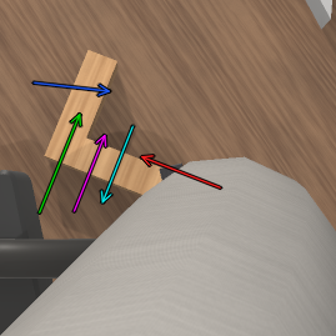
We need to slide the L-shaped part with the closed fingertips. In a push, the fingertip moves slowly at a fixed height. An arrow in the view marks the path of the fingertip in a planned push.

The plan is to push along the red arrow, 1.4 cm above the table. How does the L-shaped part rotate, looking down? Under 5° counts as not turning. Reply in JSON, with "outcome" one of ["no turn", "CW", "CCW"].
{"outcome": "no turn"}

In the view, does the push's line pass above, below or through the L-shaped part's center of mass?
Through it

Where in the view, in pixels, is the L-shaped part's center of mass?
[103, 140]

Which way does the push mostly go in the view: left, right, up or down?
left

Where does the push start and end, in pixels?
From [220, 187] to [142, 156]
